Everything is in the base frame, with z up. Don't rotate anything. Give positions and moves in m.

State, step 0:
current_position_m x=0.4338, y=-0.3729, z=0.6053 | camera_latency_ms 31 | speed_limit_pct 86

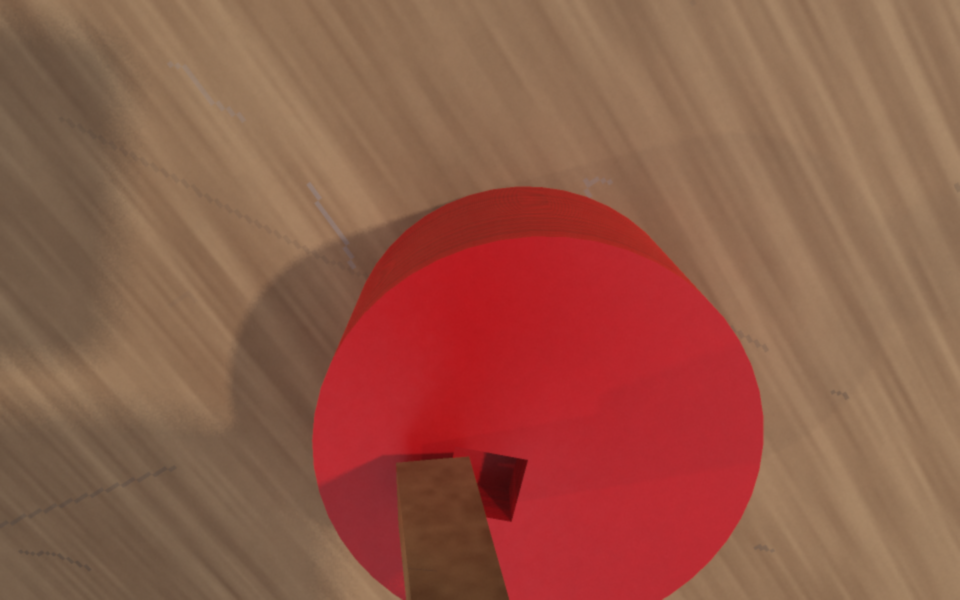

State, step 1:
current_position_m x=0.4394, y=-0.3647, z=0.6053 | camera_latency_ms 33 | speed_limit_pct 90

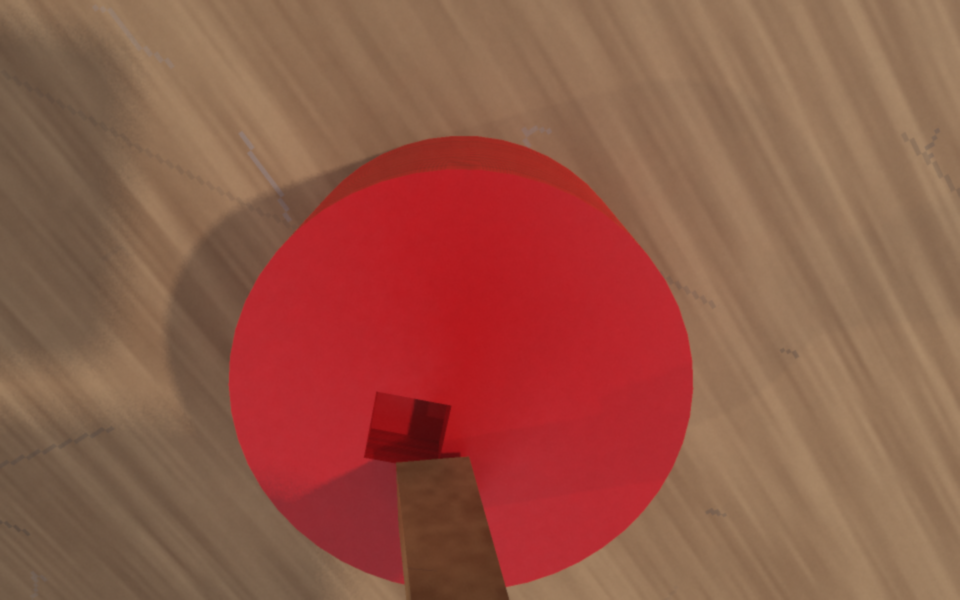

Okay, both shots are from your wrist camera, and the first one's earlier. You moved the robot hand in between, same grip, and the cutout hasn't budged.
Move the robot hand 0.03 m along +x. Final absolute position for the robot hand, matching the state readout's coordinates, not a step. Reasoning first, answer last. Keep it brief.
Now at x=0.4394, y=-0.3647, z=0.6053
Move by x=0.0300, y=0.0000, z=0.0000
x: 0.4394 + 0.0300 = 0.4694
y: -0.3647 + 0.0000 = -0.3647
z: 0.6053 + 0.0000 = 0.6053
Answer: x=0.4694, y=-0.3647, z=0.6053

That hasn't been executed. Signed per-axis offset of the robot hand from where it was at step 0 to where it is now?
x=0.0056, y=0.0082, z=0.0000
